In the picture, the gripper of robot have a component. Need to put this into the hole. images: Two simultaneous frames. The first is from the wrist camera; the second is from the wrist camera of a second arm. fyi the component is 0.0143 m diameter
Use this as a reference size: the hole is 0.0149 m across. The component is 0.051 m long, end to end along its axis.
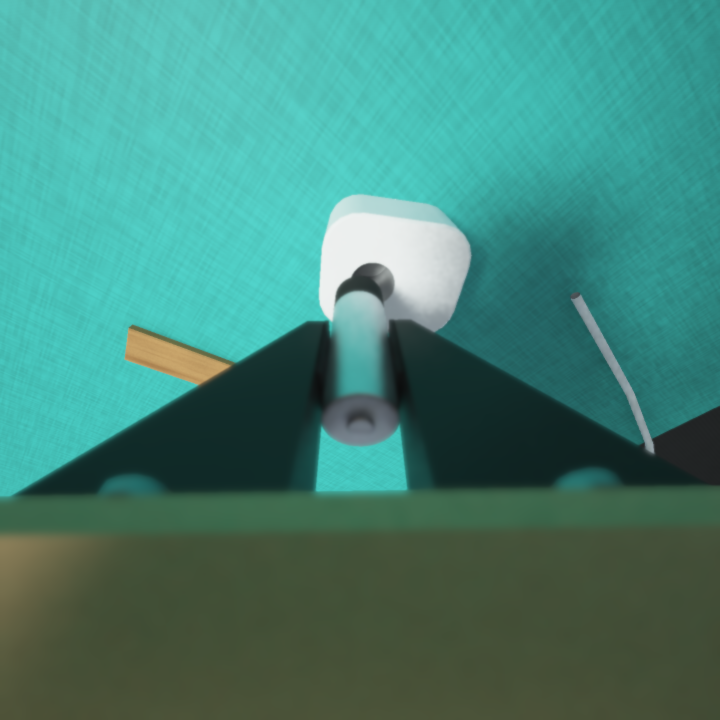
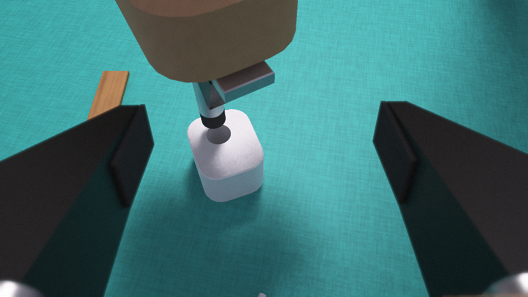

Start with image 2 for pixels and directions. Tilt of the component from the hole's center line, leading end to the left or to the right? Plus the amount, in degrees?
0.7° right
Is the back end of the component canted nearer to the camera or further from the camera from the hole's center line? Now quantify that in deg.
0.2° nearer
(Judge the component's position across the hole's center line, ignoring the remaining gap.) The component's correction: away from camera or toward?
Toward the camera.
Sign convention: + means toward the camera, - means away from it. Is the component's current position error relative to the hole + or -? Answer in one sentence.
The error is -.
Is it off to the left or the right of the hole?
left
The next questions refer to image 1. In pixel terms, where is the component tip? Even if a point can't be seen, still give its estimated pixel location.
(358, 297)
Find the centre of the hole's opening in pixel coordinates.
(372, 284)
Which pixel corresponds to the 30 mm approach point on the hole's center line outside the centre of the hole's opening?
(376, 333)
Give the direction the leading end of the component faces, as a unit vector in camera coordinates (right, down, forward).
[-0.01, -0.61, 0.79]
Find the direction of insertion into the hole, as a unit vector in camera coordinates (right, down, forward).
[-0.01, -0.60, 0.80]
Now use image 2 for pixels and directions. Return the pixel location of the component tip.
(213, 119)
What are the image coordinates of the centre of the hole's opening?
(218, 134)
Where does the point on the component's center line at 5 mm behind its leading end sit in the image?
(212, 114)
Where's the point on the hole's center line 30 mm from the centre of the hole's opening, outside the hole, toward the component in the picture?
(212, 101)
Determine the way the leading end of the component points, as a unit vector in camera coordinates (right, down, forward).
[0.01, 0.55, 0.83]
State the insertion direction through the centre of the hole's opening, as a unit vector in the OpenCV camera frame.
[0.00, 0.56, 0.83]
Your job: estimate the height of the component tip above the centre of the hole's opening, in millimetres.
9
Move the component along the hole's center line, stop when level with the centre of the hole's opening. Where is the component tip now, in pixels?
(215, 128)
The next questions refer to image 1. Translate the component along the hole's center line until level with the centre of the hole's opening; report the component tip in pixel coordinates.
(358, 285)
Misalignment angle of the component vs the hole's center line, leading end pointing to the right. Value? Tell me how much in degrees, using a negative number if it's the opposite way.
0.1
